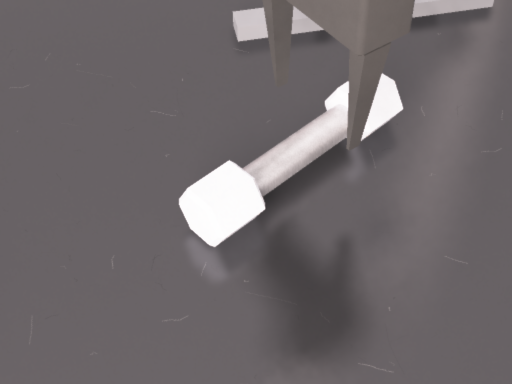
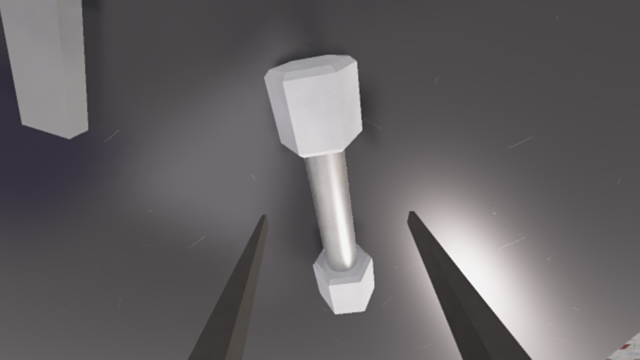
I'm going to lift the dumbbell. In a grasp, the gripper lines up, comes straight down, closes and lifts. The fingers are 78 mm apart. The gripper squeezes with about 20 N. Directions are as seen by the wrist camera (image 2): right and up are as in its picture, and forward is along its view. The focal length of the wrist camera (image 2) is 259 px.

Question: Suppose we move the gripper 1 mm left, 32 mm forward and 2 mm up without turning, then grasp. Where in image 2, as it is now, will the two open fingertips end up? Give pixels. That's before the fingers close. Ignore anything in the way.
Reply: (275, 209) and (390, 206)

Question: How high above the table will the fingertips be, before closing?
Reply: 19 mm

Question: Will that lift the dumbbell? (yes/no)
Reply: yes
